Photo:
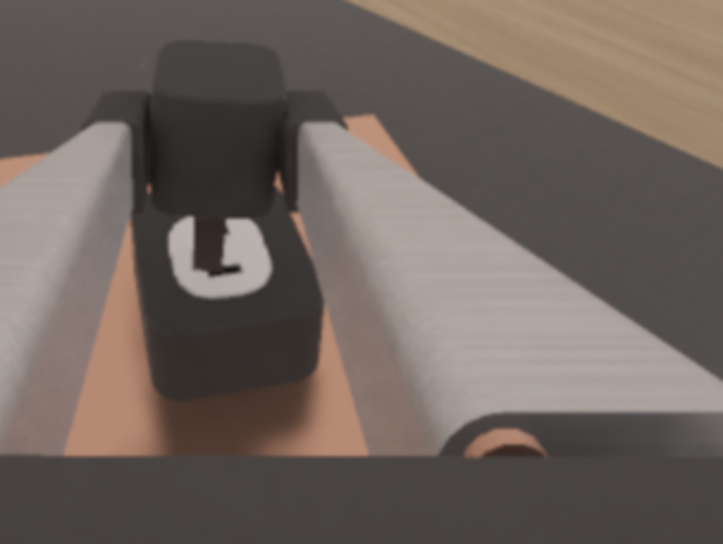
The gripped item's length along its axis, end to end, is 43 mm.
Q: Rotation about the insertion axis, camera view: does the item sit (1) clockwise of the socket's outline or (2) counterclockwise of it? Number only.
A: 1
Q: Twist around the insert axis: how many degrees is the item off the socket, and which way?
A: 12°, clockwise
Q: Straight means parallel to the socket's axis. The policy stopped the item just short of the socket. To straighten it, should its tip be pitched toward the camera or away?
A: Its tip should be pitched away from the camera.
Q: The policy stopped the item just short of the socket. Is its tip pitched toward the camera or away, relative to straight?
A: Its tip is pitched toward the camera.
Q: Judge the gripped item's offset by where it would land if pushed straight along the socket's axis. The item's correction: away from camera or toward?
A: Away from the camera.
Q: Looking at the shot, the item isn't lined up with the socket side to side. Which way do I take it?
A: Right
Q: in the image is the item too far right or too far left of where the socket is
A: too far left
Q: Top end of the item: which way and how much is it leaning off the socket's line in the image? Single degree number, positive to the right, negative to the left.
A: 4°
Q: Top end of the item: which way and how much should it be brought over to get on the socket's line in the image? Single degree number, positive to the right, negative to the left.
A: -4°
